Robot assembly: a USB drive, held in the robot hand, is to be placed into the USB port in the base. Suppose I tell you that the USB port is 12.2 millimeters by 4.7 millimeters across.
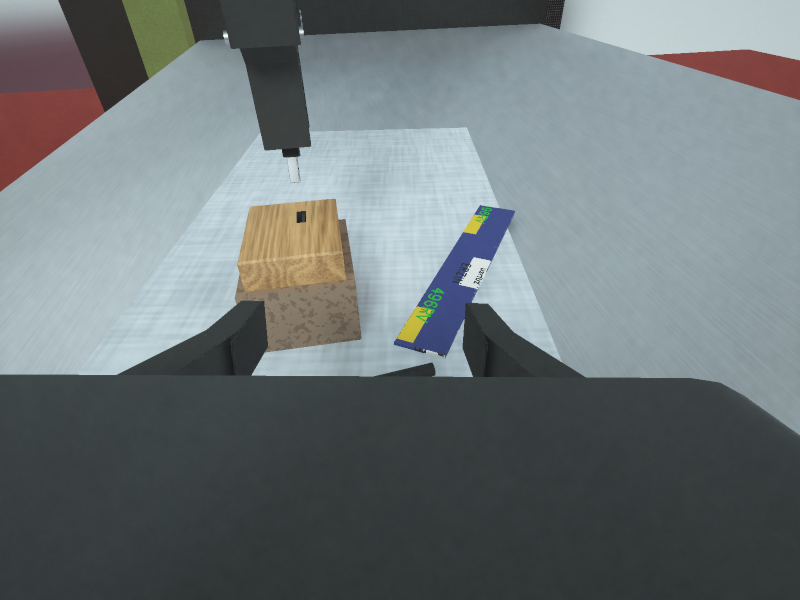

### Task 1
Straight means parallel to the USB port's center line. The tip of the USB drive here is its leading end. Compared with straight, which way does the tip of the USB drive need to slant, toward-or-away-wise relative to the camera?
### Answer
Away from the camera
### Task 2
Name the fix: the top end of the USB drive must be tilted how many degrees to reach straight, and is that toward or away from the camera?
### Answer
21 degrees toward the camera
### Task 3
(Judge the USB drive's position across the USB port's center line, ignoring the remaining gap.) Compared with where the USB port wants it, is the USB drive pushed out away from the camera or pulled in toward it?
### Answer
Pushed out
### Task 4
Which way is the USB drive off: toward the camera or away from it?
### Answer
Away from the camera, 12.9 mm.
